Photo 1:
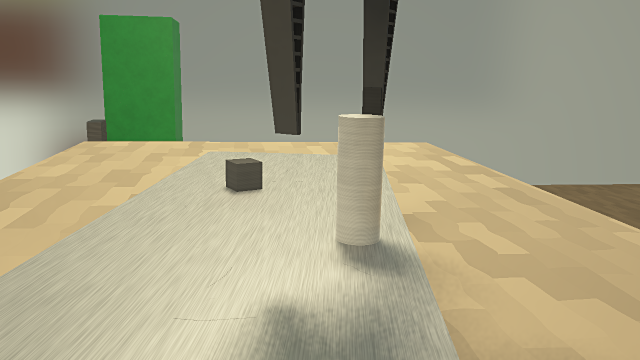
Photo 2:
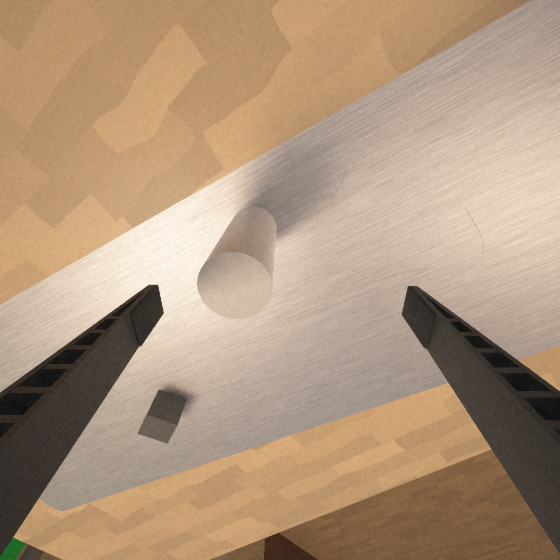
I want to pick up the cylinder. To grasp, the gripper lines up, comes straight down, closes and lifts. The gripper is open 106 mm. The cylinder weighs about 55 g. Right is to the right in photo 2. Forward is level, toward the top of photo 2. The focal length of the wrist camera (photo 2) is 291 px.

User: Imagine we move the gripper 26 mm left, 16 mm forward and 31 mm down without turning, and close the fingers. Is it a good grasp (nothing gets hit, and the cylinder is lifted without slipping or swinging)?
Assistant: Yes
